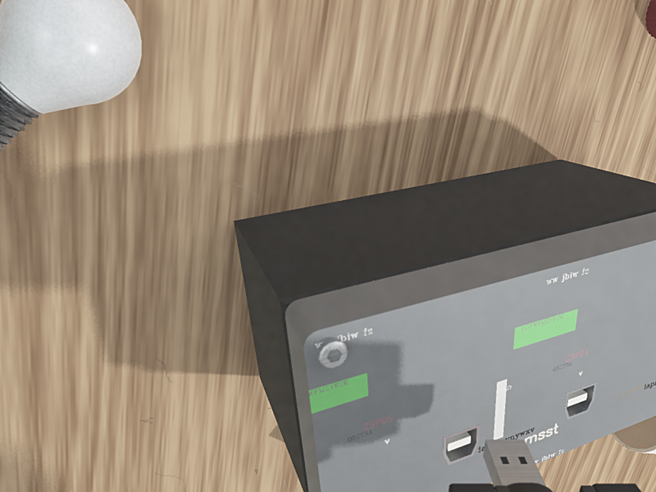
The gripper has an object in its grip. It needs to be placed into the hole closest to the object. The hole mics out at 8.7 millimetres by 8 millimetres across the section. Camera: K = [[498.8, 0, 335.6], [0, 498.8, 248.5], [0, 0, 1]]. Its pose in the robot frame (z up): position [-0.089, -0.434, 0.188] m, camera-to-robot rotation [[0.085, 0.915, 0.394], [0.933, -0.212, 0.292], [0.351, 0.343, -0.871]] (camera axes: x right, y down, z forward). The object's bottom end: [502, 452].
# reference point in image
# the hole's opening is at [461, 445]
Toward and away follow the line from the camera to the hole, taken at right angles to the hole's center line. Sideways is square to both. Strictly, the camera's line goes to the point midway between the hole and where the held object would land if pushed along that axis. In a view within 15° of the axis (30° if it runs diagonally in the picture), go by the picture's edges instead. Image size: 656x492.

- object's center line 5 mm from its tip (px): [510, 471]
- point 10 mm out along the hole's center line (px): [486, 475]
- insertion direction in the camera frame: [-0.35, -0.34, 0.87]
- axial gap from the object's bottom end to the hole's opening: 15.8 mm
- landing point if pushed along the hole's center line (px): [459, 405]
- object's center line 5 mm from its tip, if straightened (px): [518, 469]

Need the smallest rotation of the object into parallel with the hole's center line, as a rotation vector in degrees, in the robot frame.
[-21, 0, 0]

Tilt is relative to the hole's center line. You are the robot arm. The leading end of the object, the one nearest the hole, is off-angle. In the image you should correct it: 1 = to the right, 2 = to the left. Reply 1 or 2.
2

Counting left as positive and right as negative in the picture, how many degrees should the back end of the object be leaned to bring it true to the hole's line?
-17°

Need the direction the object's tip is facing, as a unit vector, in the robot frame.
[0.01, 0.35, -0.94]

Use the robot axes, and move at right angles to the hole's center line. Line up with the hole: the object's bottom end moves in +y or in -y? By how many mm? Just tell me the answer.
+y, 0.8 mm

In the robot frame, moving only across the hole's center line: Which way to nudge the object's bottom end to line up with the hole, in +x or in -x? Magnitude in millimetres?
+x, 12.8 mm

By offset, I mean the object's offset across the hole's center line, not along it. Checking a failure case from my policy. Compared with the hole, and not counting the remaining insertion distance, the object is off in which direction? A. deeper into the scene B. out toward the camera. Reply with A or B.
B

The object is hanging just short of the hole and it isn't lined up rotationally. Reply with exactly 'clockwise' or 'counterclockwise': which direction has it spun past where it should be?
clockwise

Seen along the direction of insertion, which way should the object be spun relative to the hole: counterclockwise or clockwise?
It should be spun counterclockwise.
